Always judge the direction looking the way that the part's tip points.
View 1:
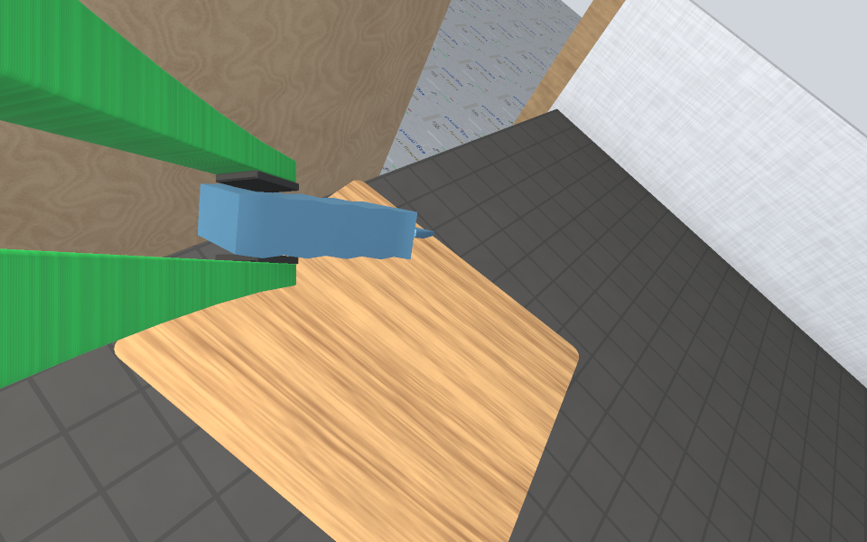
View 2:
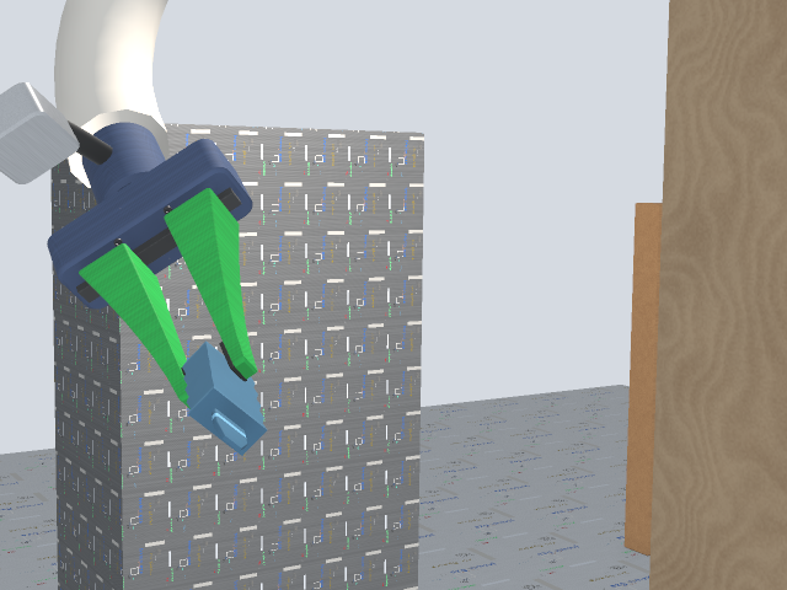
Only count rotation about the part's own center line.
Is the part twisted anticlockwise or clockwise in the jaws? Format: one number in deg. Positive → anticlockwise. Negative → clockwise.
-13
